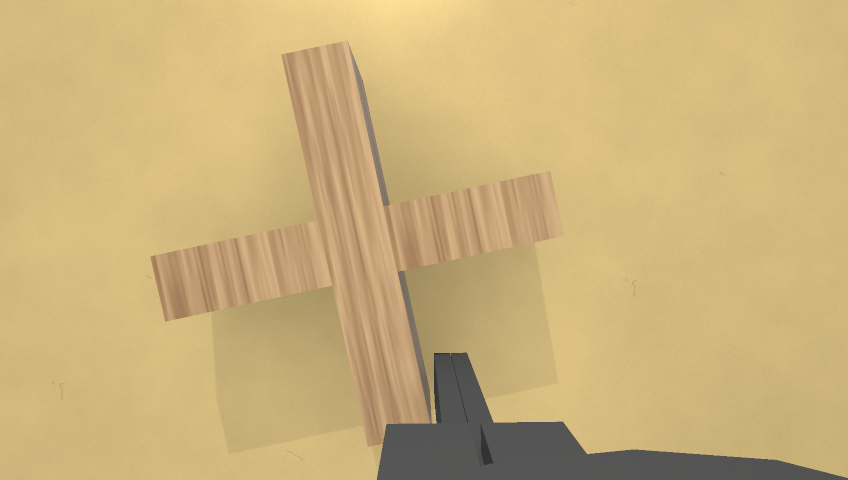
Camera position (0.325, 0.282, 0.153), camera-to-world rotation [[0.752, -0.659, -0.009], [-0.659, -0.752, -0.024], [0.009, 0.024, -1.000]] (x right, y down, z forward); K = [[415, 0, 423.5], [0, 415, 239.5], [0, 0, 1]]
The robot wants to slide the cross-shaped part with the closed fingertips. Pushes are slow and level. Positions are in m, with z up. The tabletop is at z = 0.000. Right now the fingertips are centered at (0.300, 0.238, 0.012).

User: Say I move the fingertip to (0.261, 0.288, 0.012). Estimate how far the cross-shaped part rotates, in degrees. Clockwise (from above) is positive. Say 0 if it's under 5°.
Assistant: 48
